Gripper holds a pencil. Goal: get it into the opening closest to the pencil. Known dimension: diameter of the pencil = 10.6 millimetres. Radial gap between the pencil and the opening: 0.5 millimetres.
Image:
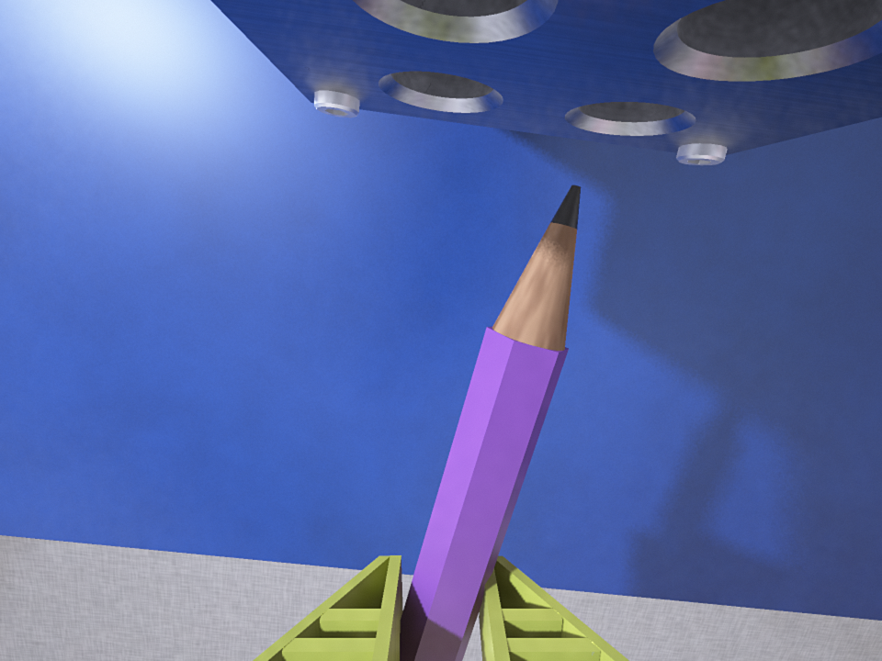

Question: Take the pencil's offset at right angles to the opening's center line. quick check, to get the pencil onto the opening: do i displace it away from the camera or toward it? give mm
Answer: away from the camera, 4.1 mm
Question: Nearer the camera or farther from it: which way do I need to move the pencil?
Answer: Farther from it.
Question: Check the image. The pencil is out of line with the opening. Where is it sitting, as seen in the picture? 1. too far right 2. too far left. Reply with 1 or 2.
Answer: 2
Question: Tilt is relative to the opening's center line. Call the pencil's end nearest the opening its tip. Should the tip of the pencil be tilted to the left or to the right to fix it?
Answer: The tip should be tilted to the left.
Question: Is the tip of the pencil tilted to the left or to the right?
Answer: The tip is tilted to the right.
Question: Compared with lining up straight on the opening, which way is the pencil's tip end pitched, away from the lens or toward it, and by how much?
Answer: Away from the lens, 4°
